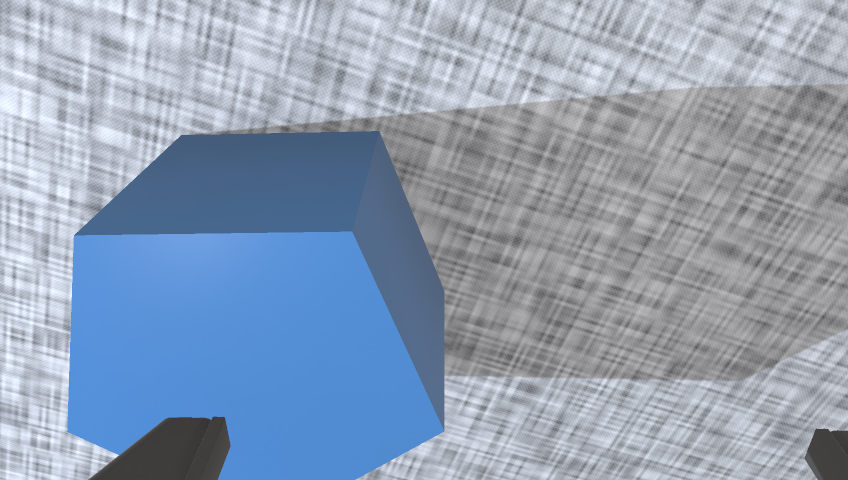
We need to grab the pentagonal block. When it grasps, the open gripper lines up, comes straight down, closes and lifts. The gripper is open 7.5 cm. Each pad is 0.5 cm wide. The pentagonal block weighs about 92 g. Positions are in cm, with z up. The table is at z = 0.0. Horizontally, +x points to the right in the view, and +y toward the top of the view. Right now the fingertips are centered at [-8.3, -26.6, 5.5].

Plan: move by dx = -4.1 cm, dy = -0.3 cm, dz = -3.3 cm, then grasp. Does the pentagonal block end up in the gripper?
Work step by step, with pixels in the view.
Open fingertips: [61, 303] and [478, 309]
Their height above the table: 2.2 cm
Way in: clear.
The fingers overlap it by 1.9 cm from their tips.
Width at the pads: 5.5 cm
Once gripped, the pads press on it about 20° from head-on.
Weight: about 92 g
Center of mass: [274, 308], 0.1 cm horizontally from the middle of where it's gripped
The pads can hold that.
Answer: Yes
